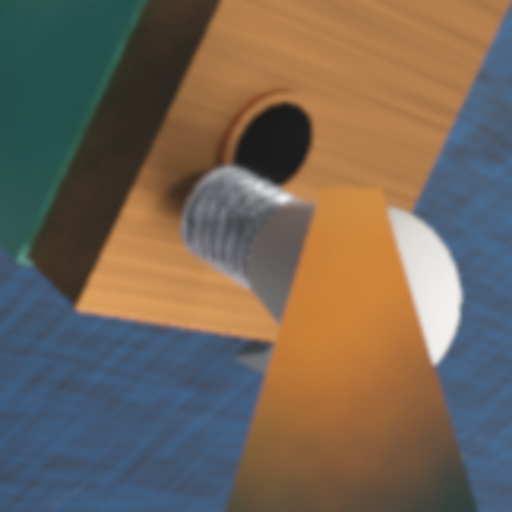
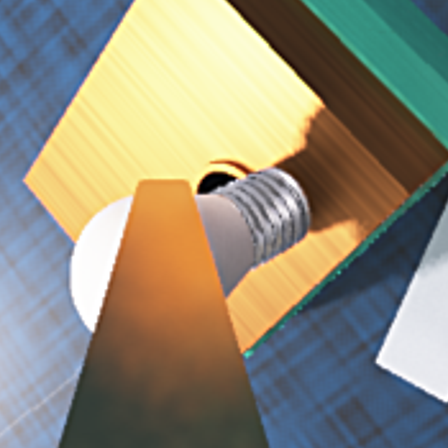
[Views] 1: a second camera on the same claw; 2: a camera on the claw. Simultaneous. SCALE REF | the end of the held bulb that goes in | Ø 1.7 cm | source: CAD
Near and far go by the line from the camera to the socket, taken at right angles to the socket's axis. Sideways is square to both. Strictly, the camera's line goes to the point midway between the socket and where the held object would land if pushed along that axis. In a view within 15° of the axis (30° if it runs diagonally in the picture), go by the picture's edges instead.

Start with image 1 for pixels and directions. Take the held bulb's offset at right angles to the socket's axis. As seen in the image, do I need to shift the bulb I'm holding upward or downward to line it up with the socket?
upward
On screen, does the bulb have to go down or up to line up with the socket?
Up
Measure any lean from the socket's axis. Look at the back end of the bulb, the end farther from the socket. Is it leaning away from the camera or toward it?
Away
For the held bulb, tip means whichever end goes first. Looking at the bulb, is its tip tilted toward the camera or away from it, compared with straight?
toward
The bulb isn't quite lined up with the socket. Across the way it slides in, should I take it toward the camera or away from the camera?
away
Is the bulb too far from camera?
No
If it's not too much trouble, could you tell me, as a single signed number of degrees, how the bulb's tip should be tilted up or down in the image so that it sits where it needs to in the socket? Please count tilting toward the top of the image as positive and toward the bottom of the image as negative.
+6°
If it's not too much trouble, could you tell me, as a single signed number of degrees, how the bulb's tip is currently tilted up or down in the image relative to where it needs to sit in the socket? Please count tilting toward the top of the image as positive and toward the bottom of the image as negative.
-6°
